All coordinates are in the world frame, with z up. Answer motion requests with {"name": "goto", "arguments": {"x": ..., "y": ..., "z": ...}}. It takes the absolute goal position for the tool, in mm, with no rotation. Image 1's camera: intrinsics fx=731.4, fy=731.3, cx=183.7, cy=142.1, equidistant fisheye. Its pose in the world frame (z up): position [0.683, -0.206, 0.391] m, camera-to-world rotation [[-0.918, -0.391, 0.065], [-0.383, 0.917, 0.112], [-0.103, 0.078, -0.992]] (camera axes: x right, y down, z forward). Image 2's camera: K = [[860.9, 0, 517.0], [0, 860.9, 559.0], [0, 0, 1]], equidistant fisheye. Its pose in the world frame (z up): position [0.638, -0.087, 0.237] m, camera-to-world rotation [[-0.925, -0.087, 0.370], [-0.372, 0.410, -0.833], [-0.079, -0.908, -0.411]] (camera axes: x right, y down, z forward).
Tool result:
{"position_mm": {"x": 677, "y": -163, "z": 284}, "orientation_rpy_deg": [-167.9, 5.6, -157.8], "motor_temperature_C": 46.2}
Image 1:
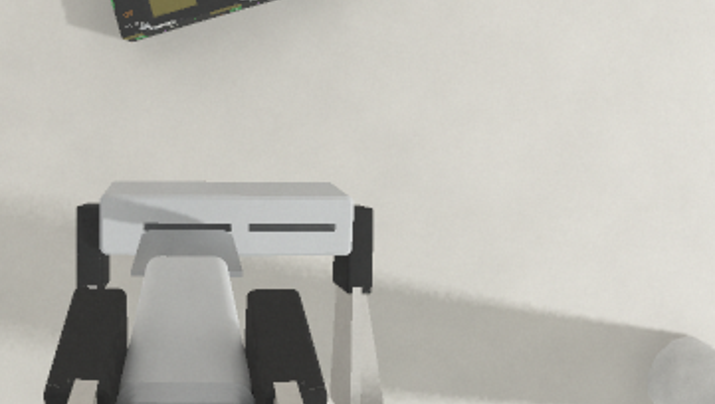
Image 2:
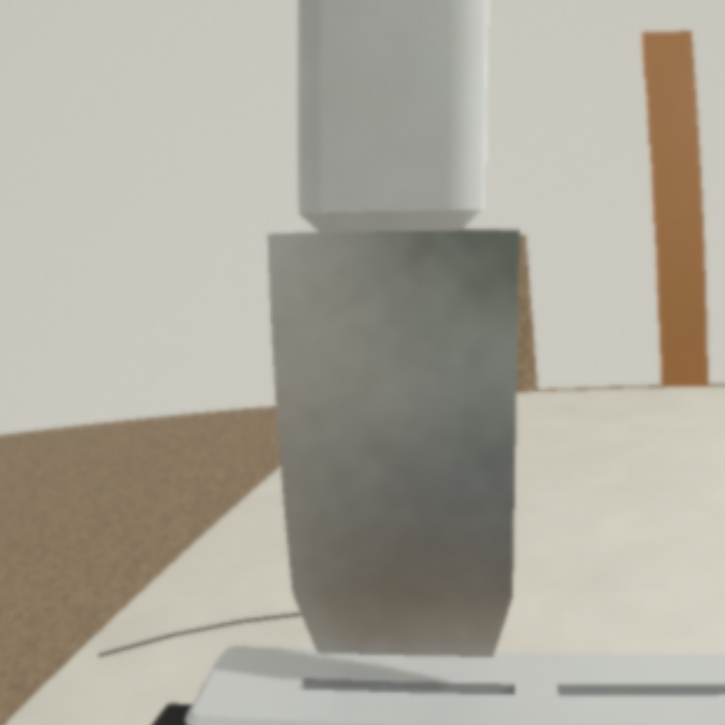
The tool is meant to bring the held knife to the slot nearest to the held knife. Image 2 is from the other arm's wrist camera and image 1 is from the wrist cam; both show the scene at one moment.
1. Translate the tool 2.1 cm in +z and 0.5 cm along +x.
{"name": "goto", "arguments": {"x": 682, "y": -163, "z": 305}}

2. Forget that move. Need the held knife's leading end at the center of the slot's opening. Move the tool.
{"name": "goto", "arguments": {"x": 677, "y": -163, "z": 279}}
